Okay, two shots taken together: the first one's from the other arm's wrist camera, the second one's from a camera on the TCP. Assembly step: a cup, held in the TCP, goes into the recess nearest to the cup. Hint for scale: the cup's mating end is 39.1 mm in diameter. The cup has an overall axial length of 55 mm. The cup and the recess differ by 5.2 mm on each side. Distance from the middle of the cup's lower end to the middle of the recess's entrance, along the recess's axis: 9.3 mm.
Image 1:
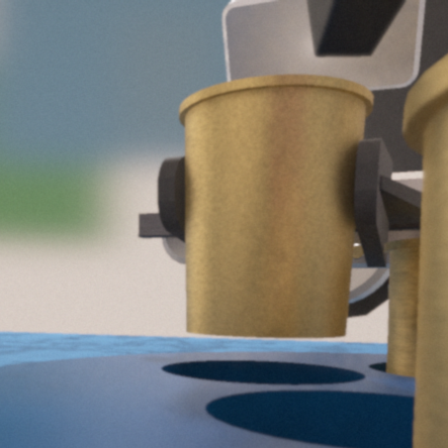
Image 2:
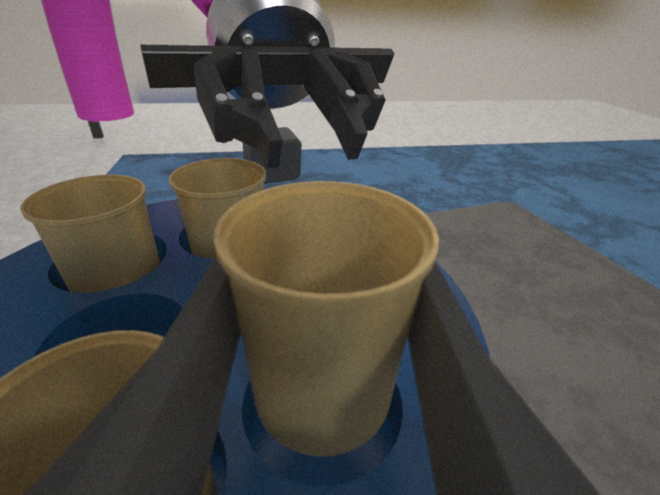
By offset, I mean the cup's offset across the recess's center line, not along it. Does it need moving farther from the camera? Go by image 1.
No.
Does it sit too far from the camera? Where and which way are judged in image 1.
Yes.
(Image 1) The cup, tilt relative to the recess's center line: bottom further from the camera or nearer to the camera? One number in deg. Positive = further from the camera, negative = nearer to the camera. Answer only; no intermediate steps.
0
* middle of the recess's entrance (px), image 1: (259, 370)
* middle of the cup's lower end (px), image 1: (263, 333)
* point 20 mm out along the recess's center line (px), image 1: (262, 290)
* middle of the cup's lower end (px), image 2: (322, 386)
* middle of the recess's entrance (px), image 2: (322, 398)
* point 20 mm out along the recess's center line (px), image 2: (324, 356)
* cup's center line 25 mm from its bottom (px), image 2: (324, 326)
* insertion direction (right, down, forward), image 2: [-0.03, 0.83, 0.55]
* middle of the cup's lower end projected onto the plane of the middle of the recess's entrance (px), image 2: (322, 405)
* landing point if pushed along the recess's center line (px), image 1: (262, 369)
